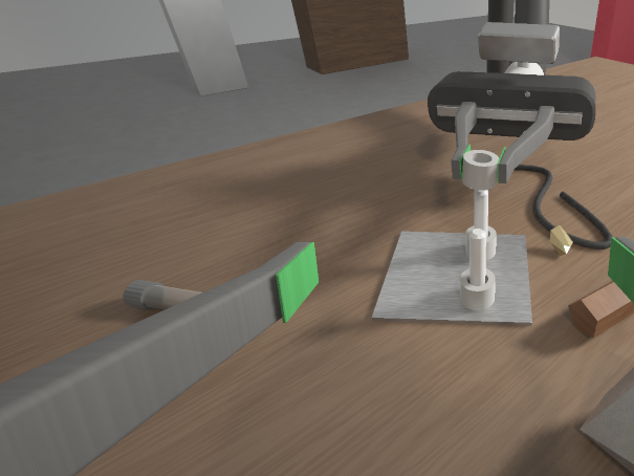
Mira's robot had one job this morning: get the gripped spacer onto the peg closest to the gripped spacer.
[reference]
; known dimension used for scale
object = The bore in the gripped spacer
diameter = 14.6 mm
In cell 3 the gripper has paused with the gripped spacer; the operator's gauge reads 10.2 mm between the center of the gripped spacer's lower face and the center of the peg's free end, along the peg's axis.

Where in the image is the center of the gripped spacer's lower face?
(479, 181)
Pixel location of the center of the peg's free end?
(481, 189)
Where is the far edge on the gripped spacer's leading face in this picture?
(479, 173)
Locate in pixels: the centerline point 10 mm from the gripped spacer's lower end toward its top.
(480, 168)
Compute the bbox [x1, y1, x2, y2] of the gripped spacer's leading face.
[461, 173, 496, 190]
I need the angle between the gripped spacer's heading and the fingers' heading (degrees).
90
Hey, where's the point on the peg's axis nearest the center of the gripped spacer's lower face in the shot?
(481, 177)
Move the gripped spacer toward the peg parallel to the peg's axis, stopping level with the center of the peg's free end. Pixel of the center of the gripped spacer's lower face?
(479, 194)
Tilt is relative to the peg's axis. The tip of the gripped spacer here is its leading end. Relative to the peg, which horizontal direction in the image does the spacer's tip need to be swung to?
Right
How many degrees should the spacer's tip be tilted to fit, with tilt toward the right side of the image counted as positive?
5°
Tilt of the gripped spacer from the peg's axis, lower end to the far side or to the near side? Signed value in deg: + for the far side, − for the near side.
1
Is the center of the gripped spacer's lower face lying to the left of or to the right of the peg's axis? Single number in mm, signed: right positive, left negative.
-2
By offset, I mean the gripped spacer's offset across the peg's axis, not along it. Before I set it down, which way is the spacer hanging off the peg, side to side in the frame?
Left
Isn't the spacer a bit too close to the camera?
Yes
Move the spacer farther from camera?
Yes
